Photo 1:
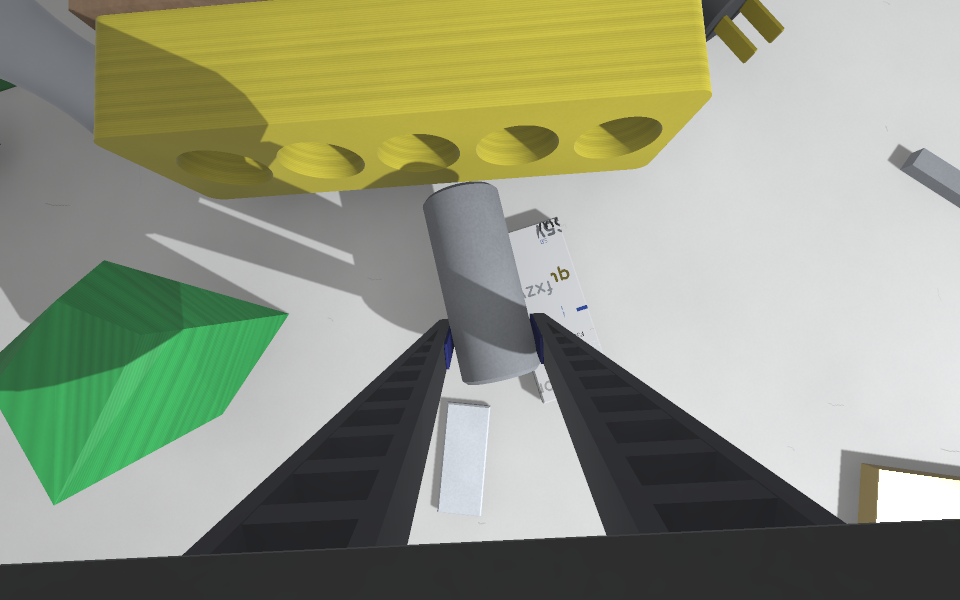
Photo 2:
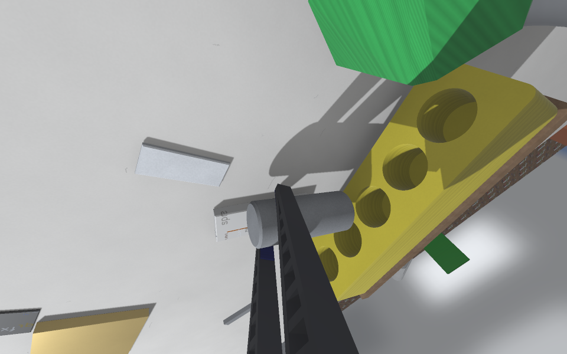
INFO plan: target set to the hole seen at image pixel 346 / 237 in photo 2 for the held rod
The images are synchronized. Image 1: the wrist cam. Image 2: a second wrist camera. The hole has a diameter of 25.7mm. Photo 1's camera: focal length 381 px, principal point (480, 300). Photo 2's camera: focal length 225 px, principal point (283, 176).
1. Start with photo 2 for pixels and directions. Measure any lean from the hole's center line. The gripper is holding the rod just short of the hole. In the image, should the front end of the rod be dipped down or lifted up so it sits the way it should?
down

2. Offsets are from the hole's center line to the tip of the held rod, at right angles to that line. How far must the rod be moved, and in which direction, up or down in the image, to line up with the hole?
18.2 mm down

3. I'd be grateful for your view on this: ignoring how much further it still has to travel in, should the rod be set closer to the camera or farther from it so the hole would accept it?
farther

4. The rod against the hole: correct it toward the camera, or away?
away

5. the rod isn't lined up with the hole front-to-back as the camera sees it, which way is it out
forward, toward the camera

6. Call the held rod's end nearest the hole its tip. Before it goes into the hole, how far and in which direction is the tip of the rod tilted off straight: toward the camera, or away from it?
8° toward the camera

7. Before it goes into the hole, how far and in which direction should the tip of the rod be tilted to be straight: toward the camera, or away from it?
8° away from the camera
